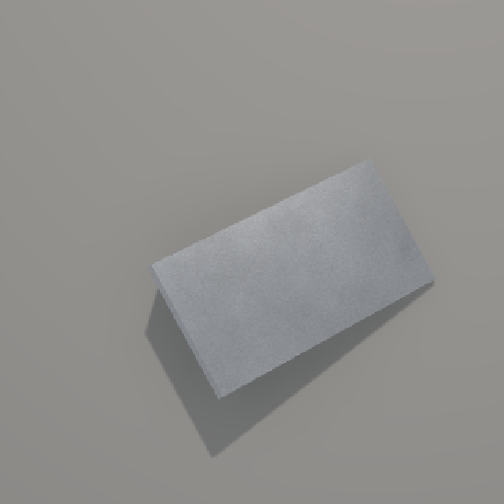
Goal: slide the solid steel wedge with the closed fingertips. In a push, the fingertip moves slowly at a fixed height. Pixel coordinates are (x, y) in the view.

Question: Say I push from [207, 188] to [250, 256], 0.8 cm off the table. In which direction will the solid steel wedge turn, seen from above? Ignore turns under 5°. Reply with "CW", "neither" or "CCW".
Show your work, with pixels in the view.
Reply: In the view, it goes mostly down.
The center of mass is at [269, 289].
The push's line passes through the center of mass.
Pushing down, through the center of mass, slides it with almost no turn.
Answer: neither
